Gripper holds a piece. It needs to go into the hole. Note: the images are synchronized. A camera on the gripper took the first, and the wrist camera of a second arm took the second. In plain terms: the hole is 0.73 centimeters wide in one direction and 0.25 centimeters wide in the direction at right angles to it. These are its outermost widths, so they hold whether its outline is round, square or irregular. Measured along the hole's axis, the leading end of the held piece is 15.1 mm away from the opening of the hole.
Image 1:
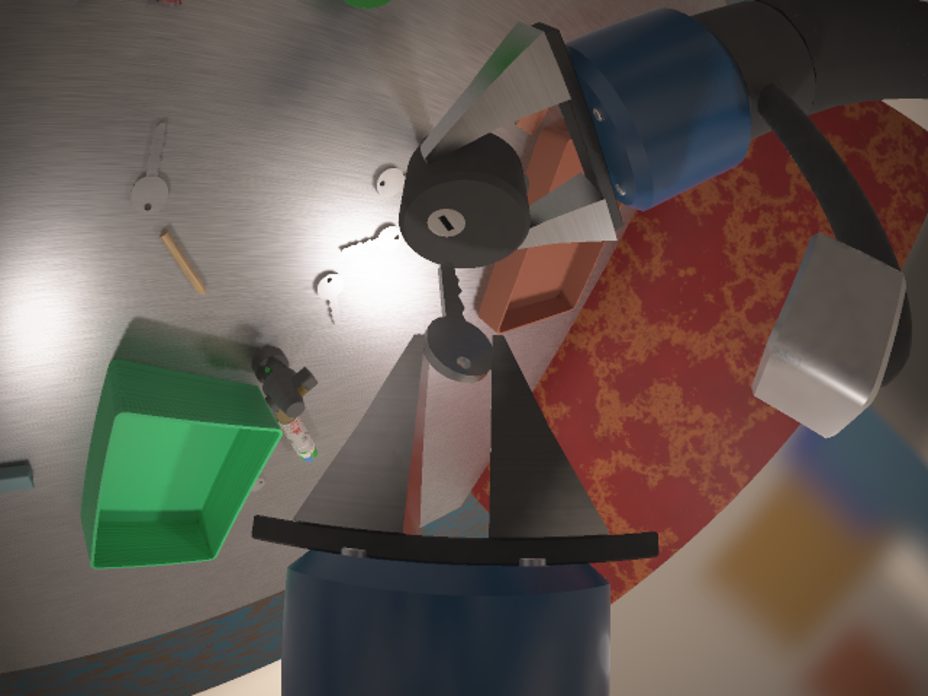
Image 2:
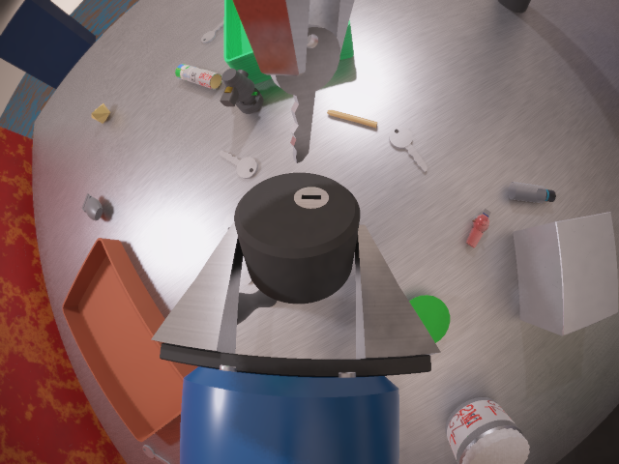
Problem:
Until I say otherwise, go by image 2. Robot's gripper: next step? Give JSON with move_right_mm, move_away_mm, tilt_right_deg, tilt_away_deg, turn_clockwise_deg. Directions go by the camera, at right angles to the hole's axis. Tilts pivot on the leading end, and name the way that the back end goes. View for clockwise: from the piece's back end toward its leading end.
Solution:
{"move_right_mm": 4.5, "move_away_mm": -1.5, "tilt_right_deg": -5, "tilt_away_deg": 10, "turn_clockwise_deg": 36}
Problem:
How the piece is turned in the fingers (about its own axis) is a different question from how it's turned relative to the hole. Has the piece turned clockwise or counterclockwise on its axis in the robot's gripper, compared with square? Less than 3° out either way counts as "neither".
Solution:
clockwise
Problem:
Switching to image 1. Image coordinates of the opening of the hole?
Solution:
[446, 223]
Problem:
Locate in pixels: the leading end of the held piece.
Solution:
[448, 264]
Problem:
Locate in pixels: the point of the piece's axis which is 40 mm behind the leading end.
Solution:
[460, 359]
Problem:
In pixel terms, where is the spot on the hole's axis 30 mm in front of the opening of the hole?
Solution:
[443, 290]
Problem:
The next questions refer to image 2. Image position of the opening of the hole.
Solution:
[311, 197]
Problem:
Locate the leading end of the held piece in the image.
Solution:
[297, 160]
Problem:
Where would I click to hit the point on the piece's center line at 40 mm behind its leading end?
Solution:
[307, 47]
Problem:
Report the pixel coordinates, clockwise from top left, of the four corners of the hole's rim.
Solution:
[301, 195], [321, 195], [321, 199], [301, 199]
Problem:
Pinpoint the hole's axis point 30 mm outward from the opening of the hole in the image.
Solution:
[311, 122]
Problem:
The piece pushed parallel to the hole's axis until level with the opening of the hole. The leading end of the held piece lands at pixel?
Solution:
[299, 195]
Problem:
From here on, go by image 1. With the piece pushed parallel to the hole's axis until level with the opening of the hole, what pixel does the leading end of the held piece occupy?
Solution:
[449, 232]
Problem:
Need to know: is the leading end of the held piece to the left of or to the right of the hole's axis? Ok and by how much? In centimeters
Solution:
right, 0.13 cm
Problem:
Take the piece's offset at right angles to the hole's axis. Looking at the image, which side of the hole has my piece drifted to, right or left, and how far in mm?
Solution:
Right, 1.3 mm
